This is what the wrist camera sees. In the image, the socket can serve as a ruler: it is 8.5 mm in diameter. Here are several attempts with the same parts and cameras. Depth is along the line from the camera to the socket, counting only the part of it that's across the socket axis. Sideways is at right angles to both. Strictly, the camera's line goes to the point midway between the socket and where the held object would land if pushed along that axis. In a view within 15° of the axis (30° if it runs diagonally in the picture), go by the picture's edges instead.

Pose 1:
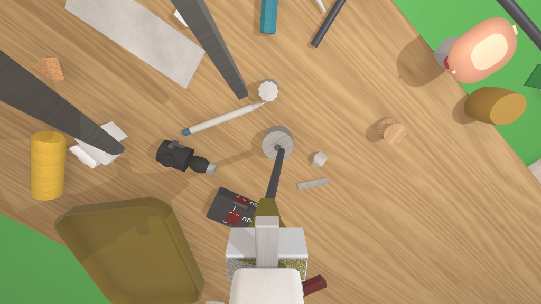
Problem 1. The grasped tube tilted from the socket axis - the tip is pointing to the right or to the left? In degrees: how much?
Right, 5°

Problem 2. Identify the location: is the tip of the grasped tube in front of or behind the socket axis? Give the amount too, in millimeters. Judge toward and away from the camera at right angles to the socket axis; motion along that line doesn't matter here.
Behind, 0.1 mm

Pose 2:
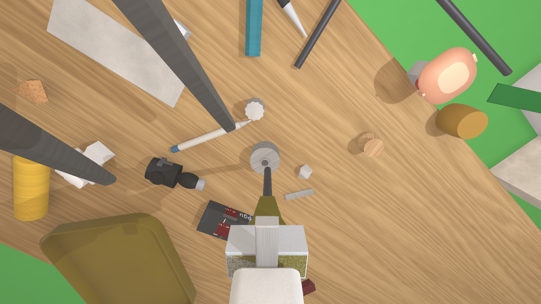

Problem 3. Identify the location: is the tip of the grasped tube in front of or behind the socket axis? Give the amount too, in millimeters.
Behind, 2.4 mm

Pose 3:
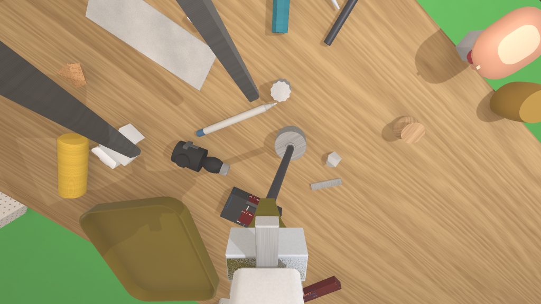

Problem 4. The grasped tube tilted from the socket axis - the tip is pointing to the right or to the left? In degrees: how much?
Right, 8°

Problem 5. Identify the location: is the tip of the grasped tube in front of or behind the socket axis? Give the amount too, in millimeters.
In front, 2.3 mm

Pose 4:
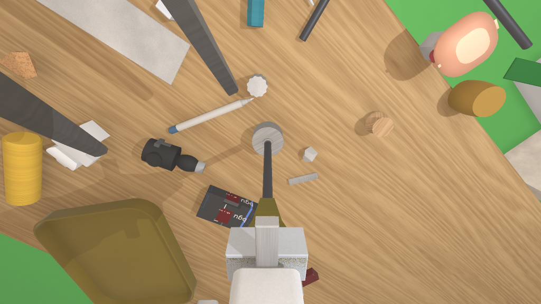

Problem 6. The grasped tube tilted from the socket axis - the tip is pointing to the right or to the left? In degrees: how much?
0°

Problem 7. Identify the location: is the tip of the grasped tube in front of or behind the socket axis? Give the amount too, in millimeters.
In front, 2.0 mm

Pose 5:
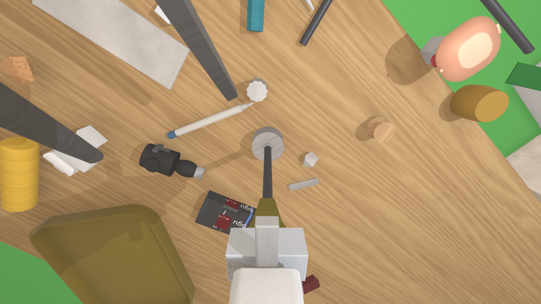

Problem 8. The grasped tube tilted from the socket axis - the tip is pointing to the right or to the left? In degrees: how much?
0°

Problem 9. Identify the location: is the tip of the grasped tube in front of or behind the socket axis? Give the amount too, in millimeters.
0.0 mm

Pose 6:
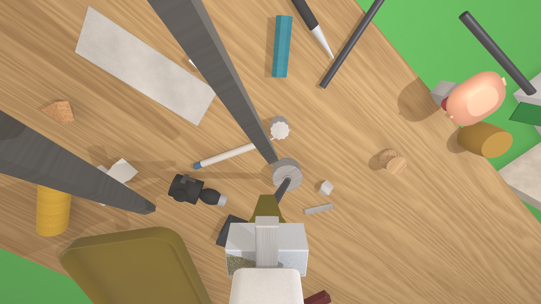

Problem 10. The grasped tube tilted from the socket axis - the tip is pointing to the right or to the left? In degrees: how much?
Right, 9°

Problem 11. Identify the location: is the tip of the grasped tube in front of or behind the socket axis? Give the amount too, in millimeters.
In front, 4.0 mm

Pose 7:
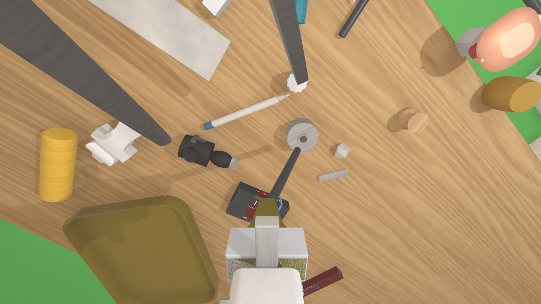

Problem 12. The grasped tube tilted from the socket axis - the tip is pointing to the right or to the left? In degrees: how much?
Right, 18°

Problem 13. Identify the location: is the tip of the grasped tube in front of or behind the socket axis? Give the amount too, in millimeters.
Behind, 2.9 mm

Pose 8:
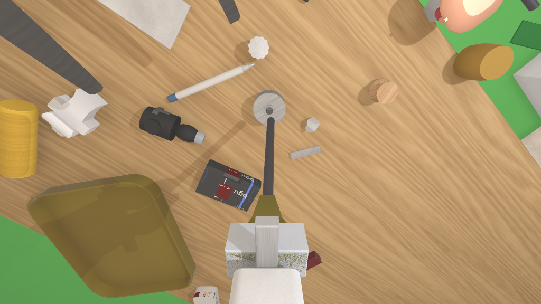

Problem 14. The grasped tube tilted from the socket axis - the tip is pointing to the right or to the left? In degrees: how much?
Right, 2°

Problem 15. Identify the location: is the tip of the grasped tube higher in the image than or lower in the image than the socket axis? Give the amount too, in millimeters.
Lower, 4.5 mm
